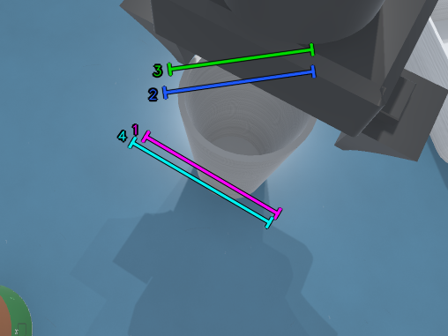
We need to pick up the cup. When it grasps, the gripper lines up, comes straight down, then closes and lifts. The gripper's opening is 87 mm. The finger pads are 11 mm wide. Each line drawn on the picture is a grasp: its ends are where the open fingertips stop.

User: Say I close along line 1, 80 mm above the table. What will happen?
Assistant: It slips out as the fingers close.
